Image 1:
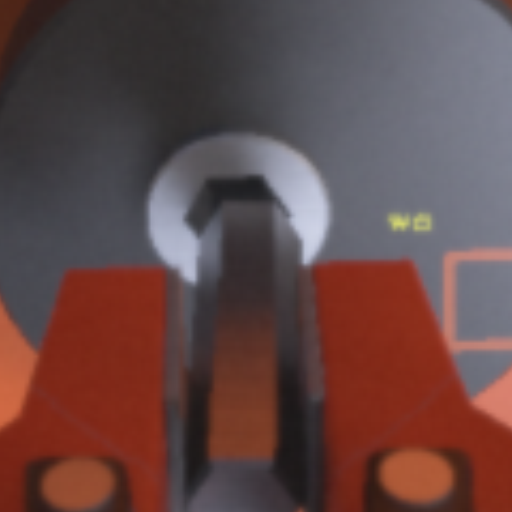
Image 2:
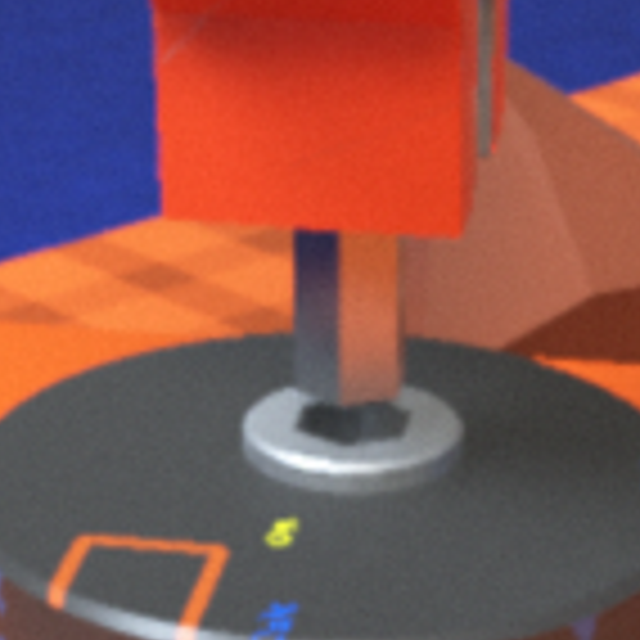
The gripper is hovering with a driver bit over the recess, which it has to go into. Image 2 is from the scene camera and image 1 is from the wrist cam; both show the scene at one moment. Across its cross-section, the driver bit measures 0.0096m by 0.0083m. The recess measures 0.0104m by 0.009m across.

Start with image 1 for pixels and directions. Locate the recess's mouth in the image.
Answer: [237, 217]
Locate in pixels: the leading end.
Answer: [250, 235]
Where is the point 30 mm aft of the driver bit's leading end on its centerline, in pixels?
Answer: [243, 475]
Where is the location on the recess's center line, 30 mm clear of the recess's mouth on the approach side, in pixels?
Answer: [245, 439]
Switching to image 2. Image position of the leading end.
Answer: [351, 391]
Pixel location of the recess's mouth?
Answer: [353, 420]
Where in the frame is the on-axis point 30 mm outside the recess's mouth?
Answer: [356, 67]
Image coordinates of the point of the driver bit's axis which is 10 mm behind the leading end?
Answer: [349, 273]
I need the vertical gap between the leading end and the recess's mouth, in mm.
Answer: 3.1 mm
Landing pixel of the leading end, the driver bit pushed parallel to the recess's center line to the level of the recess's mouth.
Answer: [350, 426]
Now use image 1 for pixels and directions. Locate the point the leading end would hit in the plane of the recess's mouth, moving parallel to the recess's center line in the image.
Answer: [249, 216]
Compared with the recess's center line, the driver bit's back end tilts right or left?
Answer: Left
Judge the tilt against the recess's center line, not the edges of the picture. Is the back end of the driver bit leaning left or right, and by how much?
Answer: Left, 3°
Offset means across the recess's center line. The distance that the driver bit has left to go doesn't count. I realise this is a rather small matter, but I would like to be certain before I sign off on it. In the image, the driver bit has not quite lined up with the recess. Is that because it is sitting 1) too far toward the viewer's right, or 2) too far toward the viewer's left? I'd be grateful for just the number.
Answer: 1
